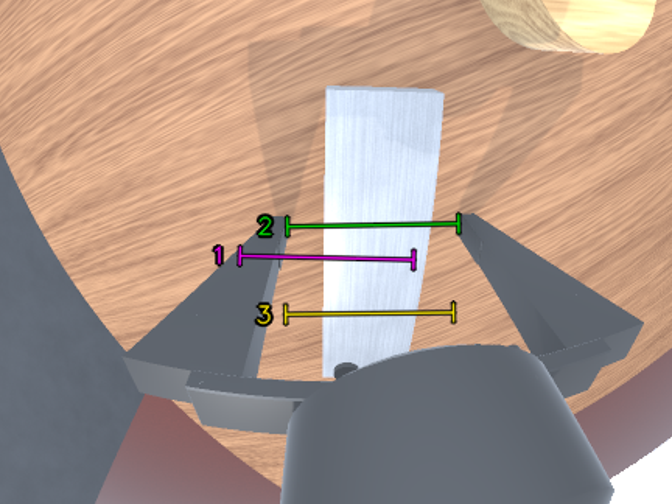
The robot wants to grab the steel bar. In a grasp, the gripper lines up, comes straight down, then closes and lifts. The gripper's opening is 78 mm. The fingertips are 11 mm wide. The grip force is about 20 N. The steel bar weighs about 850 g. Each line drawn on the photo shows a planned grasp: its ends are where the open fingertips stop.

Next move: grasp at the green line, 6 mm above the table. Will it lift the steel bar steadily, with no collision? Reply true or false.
true
